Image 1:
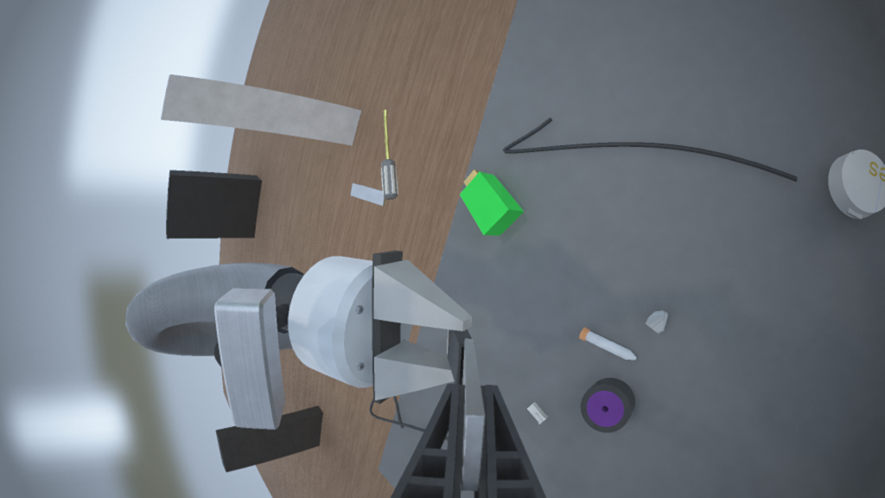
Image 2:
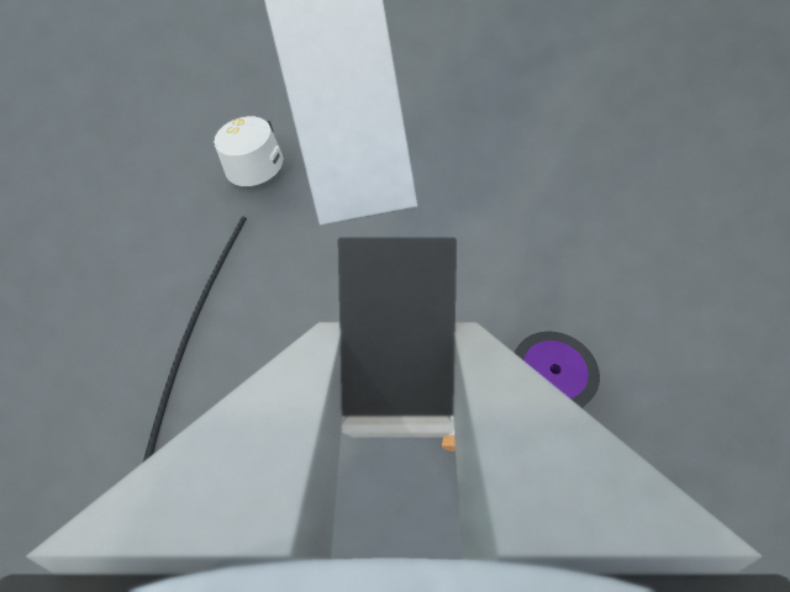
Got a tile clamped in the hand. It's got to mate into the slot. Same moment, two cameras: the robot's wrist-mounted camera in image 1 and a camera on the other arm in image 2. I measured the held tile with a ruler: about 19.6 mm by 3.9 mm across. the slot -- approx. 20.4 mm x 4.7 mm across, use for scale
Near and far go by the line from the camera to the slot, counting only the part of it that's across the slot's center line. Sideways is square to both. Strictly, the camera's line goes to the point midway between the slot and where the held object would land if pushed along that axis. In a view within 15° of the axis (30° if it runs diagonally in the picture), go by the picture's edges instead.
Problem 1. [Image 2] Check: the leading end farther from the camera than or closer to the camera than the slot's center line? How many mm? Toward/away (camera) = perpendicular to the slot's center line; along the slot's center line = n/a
0 mm
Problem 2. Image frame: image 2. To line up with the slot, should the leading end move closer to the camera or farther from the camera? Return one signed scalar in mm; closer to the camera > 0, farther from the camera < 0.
0
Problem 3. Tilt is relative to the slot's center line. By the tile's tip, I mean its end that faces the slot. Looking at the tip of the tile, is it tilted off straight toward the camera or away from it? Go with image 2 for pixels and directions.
Away
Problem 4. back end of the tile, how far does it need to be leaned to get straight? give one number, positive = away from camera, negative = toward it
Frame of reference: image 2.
+9°
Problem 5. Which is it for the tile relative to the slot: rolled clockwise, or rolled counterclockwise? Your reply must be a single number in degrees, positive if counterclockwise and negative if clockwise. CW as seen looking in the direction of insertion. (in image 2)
0
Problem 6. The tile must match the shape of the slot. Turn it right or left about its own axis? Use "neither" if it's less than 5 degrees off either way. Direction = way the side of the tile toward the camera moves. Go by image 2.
neither
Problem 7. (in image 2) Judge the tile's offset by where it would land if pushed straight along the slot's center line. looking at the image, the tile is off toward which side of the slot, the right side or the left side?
the left side
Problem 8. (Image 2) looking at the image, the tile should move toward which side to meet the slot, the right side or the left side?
the right side
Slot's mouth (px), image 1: (465, 366)
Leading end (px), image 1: (468, 359)
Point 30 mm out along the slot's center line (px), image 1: (477, 398)
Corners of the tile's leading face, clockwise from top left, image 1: (464, 338), (473, 338), (471, 379), (462, 379)
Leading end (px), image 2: (369, 215)
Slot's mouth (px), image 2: (397, 237)
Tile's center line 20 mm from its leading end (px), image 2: (347, 108)
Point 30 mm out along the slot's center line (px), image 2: (397, 79)
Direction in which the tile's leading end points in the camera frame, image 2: [0.18, 0.93, 0.32]
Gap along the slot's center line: 4 mm
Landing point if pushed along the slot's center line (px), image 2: (369, 237)
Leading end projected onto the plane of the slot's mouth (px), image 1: (466, 355)
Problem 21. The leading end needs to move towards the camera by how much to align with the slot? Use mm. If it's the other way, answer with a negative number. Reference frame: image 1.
-5
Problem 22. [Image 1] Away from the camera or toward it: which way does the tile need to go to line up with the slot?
away
